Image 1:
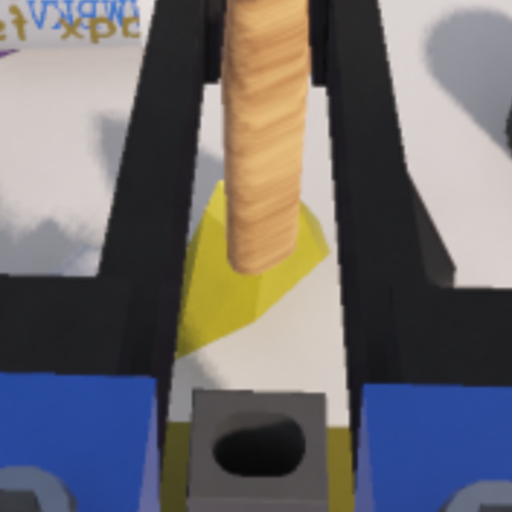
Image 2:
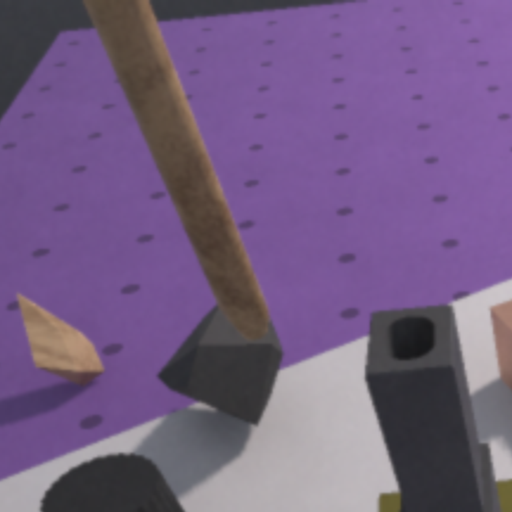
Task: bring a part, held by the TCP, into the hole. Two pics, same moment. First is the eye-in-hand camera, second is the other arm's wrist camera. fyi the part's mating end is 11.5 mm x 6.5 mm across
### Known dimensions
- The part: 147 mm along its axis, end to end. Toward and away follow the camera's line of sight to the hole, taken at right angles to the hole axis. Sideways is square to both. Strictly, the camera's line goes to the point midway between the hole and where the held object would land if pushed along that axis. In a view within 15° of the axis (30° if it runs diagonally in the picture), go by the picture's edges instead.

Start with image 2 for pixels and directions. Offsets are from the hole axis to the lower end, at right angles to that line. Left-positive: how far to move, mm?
-25.0 mm
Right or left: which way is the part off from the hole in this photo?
It's off to the left.
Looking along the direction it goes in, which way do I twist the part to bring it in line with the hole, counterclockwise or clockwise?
Twist it 29° clockwise.
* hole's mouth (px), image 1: (258, 443)
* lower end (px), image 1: (261, 259)
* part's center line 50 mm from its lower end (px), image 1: (265, 85)
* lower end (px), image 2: (252, 329)
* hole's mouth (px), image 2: (410, 337)
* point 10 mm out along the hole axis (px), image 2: (397, 285)
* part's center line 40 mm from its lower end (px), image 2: (142, 64)
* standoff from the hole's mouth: 4.6 mm
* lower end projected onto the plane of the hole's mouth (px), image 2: (262, 352)
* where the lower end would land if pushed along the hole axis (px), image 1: (261, 271)
